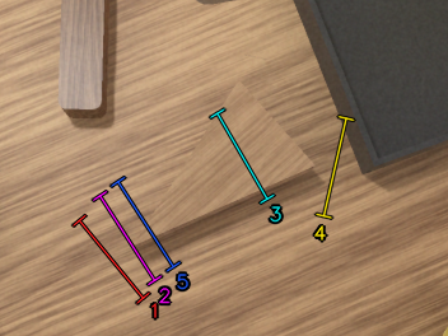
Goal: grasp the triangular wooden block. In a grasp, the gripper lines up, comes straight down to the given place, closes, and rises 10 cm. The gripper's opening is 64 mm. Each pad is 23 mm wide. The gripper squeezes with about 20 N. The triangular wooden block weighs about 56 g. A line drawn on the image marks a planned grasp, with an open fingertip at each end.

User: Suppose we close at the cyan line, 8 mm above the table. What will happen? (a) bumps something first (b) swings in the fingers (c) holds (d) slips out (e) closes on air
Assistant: a
